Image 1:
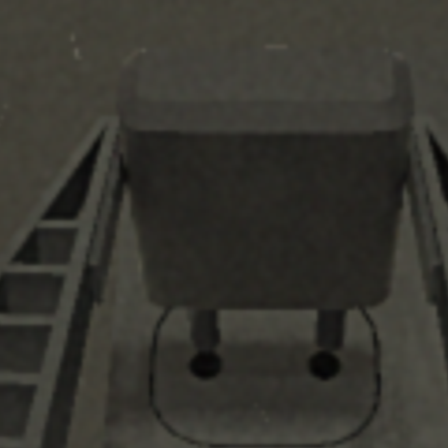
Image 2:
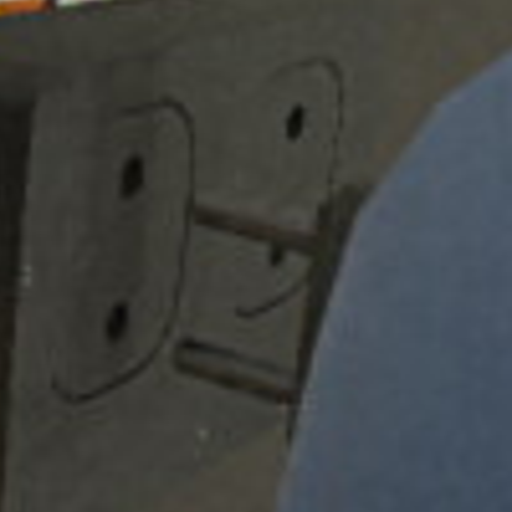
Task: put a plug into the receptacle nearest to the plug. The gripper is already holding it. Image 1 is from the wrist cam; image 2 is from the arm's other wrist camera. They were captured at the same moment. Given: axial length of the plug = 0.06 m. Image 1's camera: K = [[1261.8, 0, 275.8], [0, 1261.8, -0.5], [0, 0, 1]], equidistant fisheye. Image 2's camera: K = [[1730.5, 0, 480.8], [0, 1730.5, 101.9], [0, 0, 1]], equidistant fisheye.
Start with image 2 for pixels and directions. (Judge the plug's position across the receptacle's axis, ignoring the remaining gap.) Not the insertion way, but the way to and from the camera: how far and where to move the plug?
1.0 mm farther from the camera
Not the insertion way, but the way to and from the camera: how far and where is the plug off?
1.0 mm too close to the camera
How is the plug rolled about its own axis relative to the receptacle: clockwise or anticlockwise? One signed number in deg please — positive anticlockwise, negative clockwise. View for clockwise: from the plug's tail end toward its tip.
0
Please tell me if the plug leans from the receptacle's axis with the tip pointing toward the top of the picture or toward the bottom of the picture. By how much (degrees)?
down, 1°
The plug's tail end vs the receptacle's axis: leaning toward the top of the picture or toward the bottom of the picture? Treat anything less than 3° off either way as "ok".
ok
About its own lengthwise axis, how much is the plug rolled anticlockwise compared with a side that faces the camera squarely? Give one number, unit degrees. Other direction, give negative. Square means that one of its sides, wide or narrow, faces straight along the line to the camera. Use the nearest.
22
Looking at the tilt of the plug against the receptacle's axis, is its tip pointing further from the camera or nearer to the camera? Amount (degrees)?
nearer, 2°
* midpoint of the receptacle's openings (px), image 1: (265, 365)
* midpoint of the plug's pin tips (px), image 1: (267, 342)
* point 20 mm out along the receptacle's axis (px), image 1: (264, 301)
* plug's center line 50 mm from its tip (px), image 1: (265, 128)
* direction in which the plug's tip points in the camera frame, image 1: [0.00, 0.73, 0.68]
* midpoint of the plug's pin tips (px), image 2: (187, 280)
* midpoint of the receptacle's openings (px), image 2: (124, 251)
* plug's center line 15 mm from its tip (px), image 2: (299, 313)
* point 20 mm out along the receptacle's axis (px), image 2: (265, 296)
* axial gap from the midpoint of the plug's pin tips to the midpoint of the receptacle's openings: 1.01 cm
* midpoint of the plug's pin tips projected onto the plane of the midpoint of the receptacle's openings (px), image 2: (117, 257)
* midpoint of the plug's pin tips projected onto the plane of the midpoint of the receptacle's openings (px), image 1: (267, 372)
